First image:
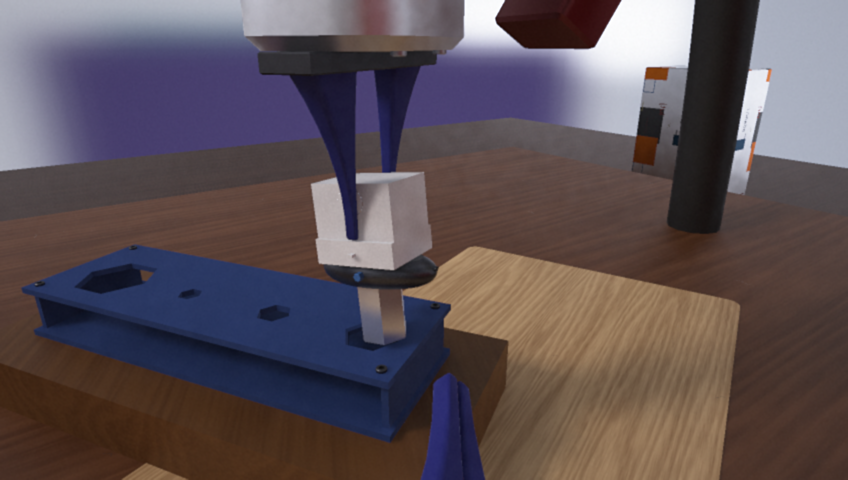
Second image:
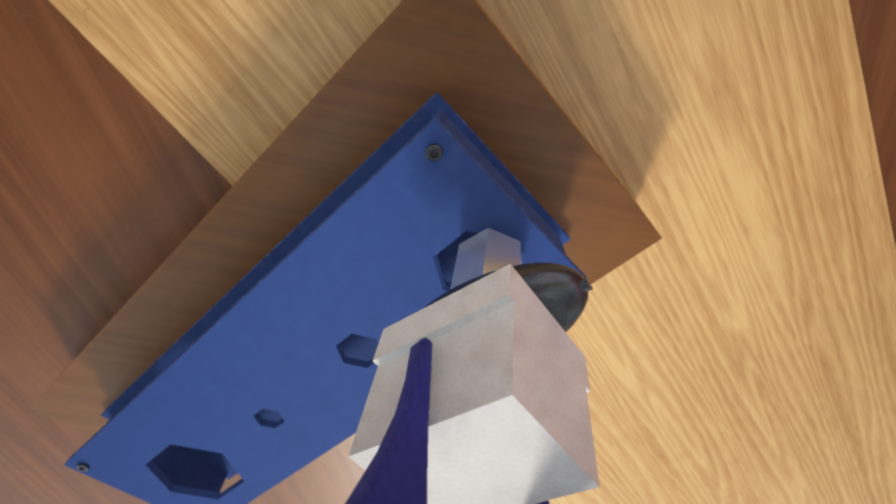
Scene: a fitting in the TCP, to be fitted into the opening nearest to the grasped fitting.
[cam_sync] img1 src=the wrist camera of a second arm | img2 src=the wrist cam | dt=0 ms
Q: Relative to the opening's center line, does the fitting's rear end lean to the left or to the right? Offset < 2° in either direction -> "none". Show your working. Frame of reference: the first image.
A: Tip at (385, 335)
50 mm back along its center line: (372, 213)
If it were straight, that would be at (381, 216)
The difference has a component of 9.6 px to the left
At about 2.7 px/mm, that's 9.6 / 2.7 = 3.6 mm
Its rear end leans asin(3.6 / 50) = 4° that way, so its tip points to the right
So: Left
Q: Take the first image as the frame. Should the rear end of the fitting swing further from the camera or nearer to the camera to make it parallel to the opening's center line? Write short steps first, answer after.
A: Tip at (385, 335)
50 mm back along its center line: (372, 213)
If it were straight, that would be at (381, 216)
The difference has a component of 4.5 px further from the camera
At about 0.81 px/mm, that's 4.5 / 0.81 = 5.6 mm
Its rear end leans asin(5.6 / 50) = 6° that way, so its tip points nearer to the camera
So: Nearer
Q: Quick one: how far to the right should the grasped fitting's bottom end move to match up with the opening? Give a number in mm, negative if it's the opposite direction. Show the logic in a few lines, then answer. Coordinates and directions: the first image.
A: Tip at (385, 335), opening at (371, 334)
Gap along the axis ≈ 1.2 mm
Pushed straight in, it lands at (385, 337)
Its miss has a component of 13.7 px to the right
Scale that way ≈ 2.49 px/mm
Offset = 13.7 / 2.49 = 5.5 mm
So: -5.5
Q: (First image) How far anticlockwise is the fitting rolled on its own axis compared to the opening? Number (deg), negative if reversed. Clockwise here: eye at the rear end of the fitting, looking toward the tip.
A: -5
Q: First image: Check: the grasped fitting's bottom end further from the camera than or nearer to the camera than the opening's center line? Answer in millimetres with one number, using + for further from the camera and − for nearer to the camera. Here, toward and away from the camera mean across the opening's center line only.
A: -2.9
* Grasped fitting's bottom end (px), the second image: (491, 255)
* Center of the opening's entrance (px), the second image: (474, 266)
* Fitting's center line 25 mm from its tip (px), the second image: (485, 316)
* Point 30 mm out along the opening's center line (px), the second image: (480, 340)
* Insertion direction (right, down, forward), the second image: [0.00, -0.54, 0.84]
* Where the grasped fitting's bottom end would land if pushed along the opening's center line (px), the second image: (490, 253)
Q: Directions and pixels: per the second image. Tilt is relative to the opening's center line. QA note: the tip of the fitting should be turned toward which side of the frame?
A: Left
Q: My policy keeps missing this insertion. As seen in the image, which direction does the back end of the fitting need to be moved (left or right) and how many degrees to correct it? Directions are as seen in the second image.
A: Right, 8 degrees
